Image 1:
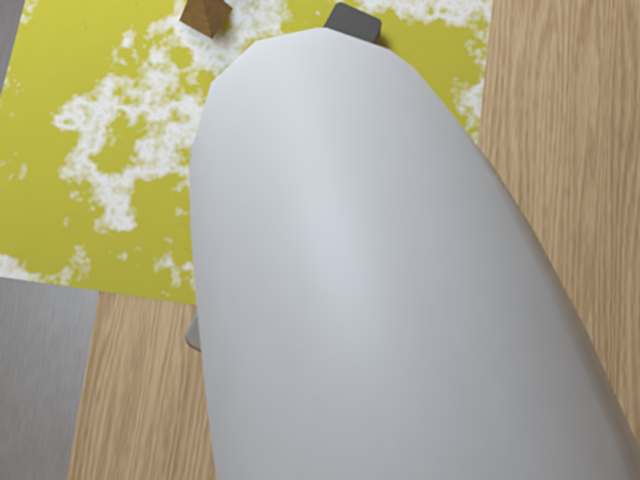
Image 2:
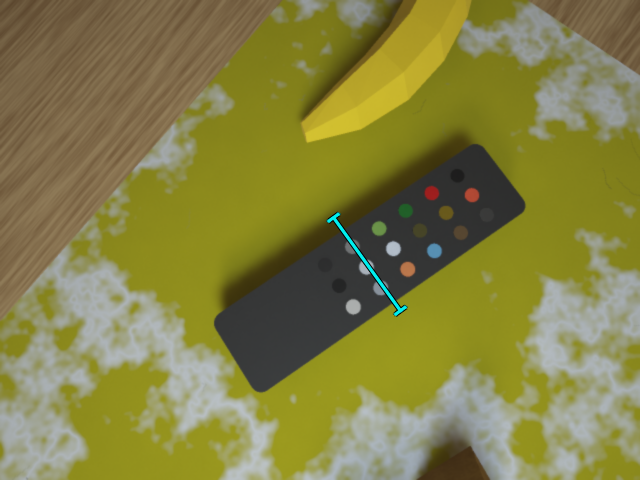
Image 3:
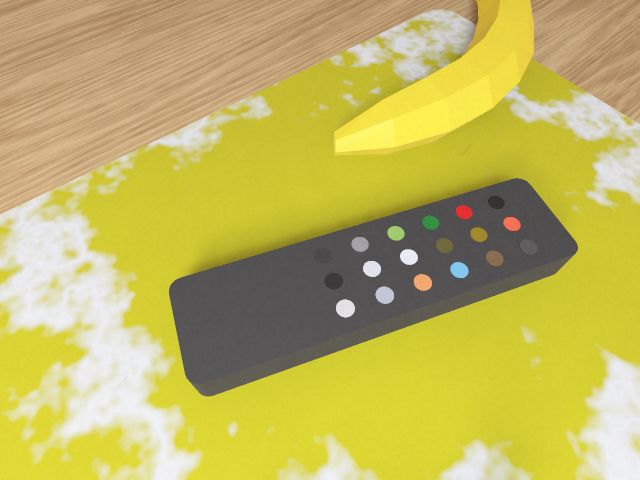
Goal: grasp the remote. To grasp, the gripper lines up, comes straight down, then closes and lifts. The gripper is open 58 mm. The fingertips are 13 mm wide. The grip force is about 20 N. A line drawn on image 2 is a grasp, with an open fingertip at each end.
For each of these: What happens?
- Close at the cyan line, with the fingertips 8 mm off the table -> It's held firmly, and lifts cleanly.
